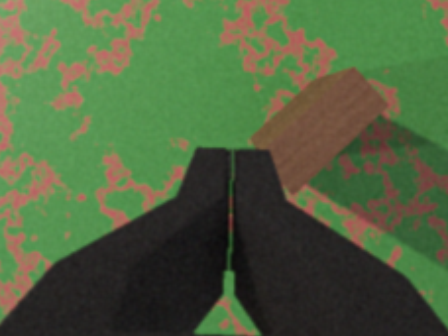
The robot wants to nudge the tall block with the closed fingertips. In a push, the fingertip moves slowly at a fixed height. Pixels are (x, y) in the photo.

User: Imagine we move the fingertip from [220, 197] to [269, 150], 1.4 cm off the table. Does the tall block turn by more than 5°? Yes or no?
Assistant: No
